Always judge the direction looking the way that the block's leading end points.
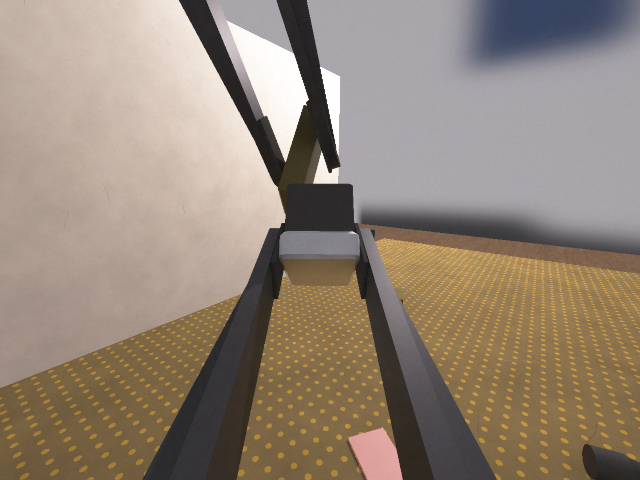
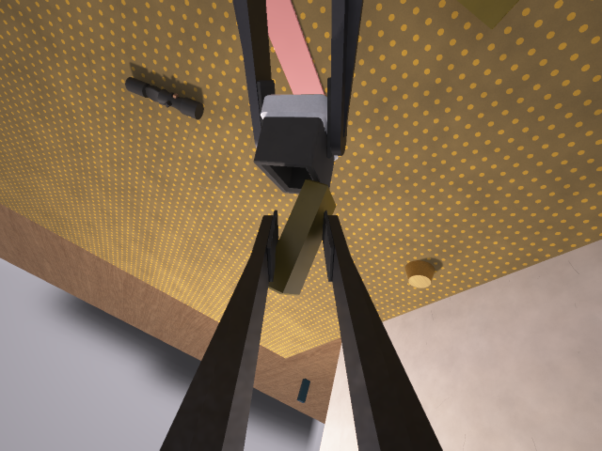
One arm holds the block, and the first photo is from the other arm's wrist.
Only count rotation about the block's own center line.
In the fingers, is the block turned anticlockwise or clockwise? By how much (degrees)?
Anticlockwise, 16°
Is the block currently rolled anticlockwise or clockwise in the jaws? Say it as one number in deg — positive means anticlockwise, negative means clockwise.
16
